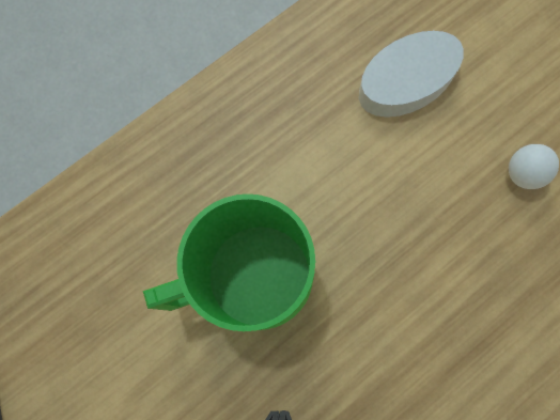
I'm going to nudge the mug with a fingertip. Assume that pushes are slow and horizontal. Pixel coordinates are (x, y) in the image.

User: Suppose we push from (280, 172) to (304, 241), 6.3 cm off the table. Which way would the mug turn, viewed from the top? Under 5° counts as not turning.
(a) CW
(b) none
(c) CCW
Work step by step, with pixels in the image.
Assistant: In the image, it goes mostly down.
The center of mass is at (247, 273). Projected to the push's height, it's at (242, 268).
The push's line passes right of the center of mass.
Pushing down, right of the center of mass, turns it clockwise.
Answer: a
